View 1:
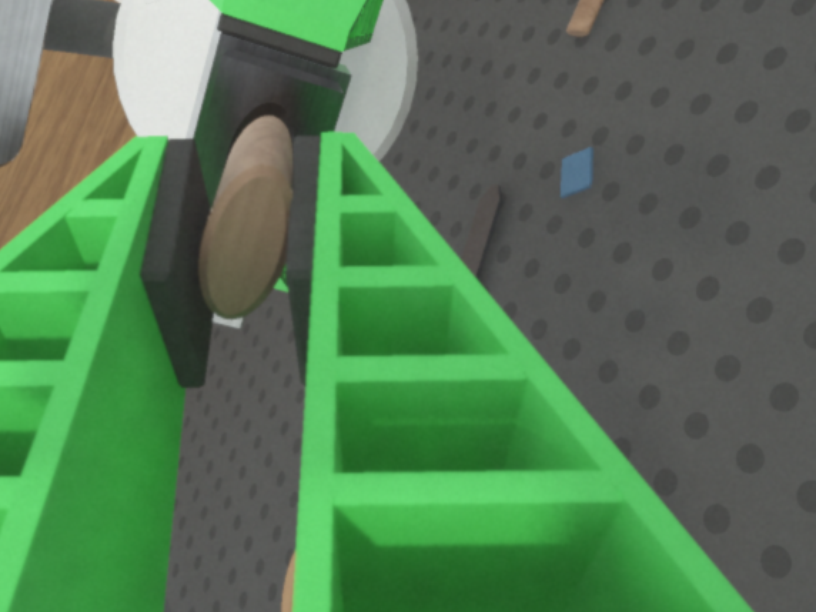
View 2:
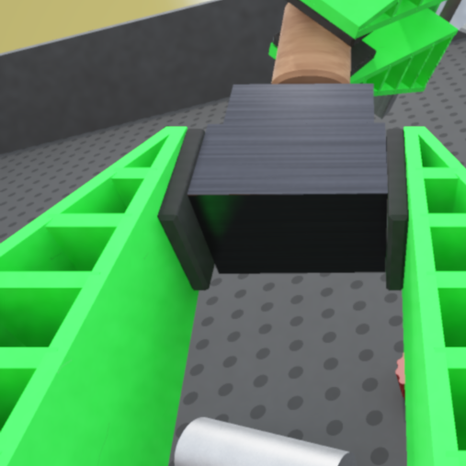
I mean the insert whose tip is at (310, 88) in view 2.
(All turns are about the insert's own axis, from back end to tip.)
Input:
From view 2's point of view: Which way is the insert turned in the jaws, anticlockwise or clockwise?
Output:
anticlockwise
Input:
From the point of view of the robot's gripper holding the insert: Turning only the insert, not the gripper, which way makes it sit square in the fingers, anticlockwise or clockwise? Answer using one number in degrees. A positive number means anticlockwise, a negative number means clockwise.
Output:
19
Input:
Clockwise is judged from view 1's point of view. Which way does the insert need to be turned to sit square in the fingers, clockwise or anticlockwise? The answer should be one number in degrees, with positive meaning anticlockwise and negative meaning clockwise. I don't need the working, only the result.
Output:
19
